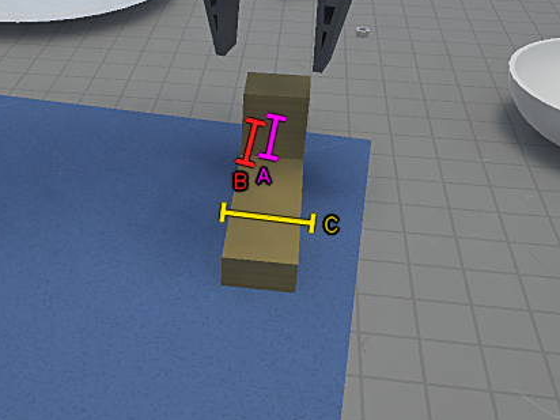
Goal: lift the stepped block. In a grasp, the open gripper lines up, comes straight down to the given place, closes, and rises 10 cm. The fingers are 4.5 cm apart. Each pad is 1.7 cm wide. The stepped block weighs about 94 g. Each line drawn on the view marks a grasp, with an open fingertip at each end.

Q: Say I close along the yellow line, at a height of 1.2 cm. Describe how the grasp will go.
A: It's held firmly, and lifts cleanly.
